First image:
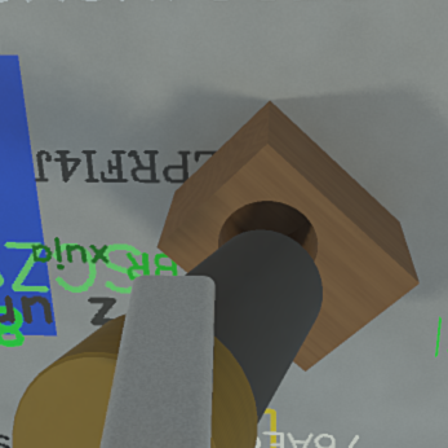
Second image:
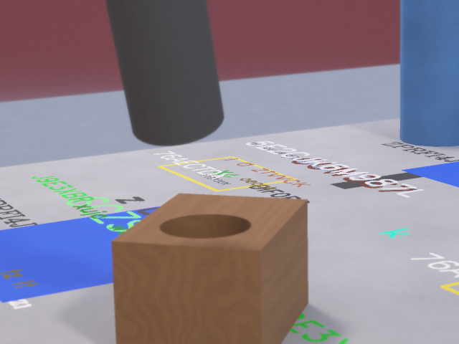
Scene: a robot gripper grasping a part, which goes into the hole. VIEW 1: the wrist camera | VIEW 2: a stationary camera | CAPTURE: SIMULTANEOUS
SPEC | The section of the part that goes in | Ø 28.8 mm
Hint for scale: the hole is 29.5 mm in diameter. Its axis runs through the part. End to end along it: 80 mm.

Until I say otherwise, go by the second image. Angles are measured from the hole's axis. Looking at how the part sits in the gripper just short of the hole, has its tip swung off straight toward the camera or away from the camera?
Its tip has swung 19° away from the camera.
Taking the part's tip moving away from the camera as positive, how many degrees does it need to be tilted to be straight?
-19°
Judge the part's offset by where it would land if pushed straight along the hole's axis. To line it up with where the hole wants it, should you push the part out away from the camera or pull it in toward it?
Push out
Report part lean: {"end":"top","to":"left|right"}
{"end":"top","to":"left"}
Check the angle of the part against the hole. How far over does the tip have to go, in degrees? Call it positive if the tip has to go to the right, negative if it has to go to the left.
-7°
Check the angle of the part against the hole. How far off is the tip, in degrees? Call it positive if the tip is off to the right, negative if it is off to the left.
+7°
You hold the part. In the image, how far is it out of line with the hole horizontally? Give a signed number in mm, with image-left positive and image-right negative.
+8 mm
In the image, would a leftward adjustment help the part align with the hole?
No
